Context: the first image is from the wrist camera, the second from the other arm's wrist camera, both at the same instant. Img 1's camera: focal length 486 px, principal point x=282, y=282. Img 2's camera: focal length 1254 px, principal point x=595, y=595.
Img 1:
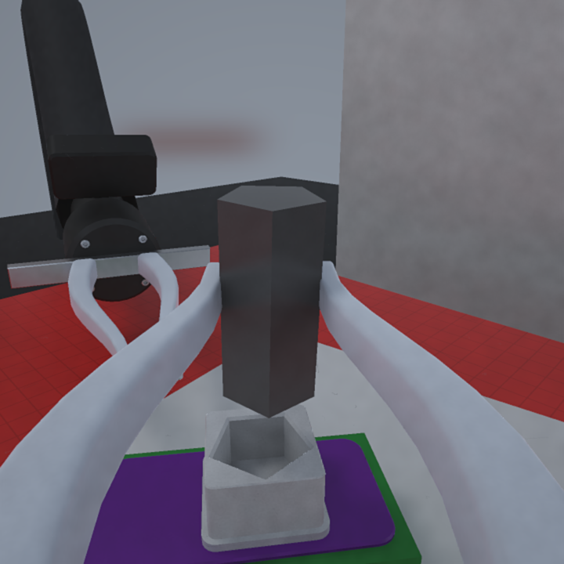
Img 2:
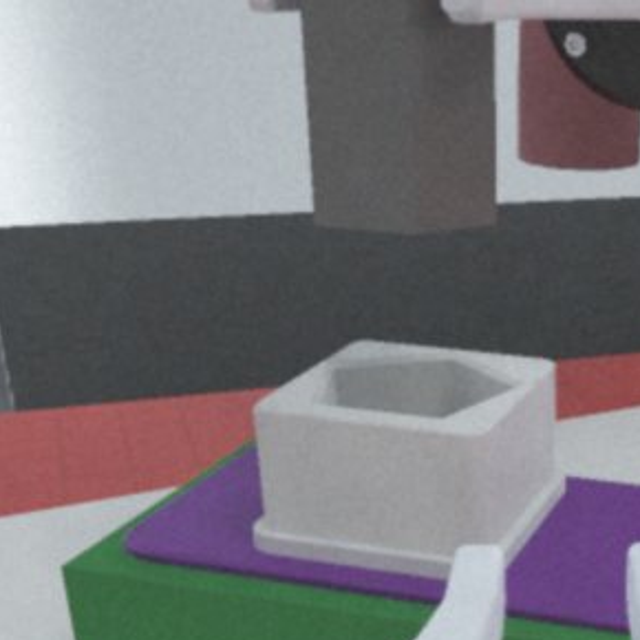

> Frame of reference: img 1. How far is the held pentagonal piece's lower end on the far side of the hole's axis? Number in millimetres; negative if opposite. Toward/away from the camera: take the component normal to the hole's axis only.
-4.9
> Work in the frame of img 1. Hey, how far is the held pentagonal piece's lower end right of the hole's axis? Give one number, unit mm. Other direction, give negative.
3.0
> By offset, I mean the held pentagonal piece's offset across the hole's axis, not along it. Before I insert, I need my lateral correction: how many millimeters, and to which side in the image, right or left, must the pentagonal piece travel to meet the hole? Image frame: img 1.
3.0 mm, left
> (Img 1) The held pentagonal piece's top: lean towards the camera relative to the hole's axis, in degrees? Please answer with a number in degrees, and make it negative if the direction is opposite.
4
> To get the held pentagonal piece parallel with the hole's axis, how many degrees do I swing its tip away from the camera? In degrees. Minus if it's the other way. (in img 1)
-4
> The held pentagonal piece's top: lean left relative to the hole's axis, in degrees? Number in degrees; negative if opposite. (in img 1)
-1
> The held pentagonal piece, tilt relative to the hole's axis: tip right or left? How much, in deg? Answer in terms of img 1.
Left, 1°
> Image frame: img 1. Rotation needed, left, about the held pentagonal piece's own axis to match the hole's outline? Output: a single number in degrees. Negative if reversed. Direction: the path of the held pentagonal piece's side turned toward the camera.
-6
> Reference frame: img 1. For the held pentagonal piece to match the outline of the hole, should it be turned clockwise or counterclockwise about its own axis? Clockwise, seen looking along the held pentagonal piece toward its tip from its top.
Counterclockwise
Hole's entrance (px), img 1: x=260, y=440
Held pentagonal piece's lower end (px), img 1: x=268, y=387
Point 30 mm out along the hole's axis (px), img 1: x=258, y=362
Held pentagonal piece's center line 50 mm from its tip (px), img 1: x=271, y=234
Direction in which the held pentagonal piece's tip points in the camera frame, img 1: [-0.02, 0.91, 0.40]
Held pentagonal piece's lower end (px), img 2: x=403, y=221
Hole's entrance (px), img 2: x=412, y=382
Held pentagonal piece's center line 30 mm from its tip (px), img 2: x=395, y=7
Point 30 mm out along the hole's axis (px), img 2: x=404, y=187
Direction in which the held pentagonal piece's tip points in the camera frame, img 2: [-0.02, 0.92, 0.40]
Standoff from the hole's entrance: 24.0 mm
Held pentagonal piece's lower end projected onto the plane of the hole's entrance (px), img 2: x=410, y=371
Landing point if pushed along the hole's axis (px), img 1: x=269, y=450
